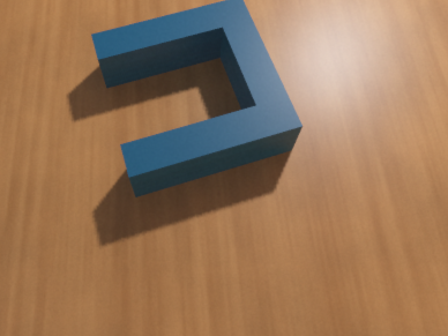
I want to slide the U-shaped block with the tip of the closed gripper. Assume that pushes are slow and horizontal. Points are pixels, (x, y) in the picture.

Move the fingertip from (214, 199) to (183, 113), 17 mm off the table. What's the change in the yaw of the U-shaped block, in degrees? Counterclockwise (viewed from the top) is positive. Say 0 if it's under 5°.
-23

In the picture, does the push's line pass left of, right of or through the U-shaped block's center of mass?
Left of it

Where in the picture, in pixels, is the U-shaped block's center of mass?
(204, 88)

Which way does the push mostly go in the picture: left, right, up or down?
up
